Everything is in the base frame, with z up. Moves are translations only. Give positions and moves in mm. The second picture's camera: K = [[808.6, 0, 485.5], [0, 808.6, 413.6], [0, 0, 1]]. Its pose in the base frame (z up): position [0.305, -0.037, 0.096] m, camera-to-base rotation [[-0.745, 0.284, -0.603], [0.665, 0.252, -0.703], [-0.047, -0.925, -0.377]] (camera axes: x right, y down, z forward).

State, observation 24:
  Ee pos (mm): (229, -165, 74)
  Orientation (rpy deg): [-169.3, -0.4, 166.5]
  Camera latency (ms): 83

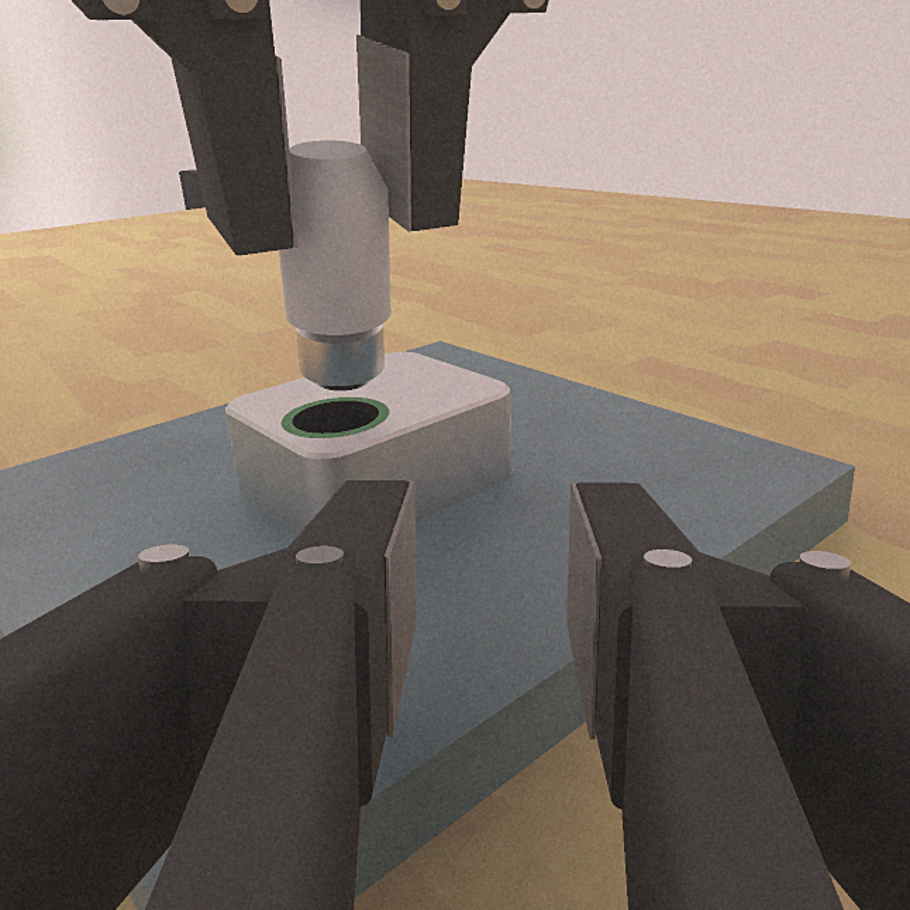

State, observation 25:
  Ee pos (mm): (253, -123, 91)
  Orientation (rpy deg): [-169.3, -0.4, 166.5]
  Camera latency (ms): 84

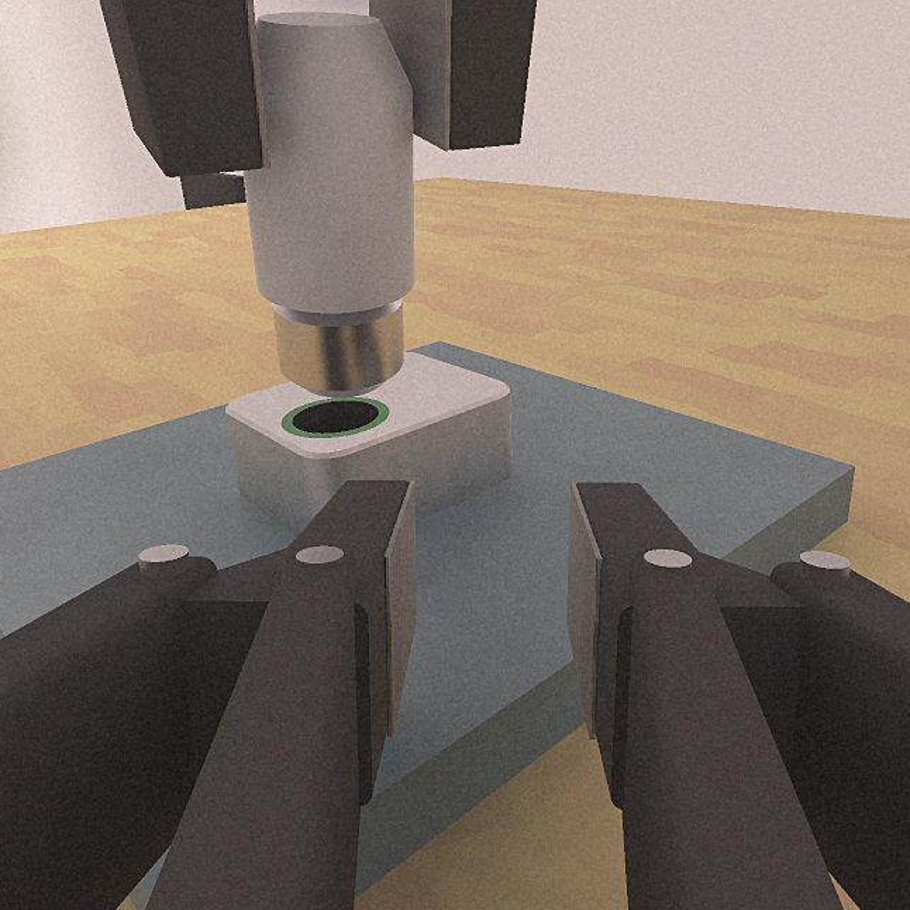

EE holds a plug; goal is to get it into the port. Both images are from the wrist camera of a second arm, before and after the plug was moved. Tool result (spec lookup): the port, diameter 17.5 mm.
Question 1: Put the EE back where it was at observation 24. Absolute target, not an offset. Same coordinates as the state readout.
(229, -165, 74)
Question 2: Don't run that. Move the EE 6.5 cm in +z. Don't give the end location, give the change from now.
(0, 0, 65)
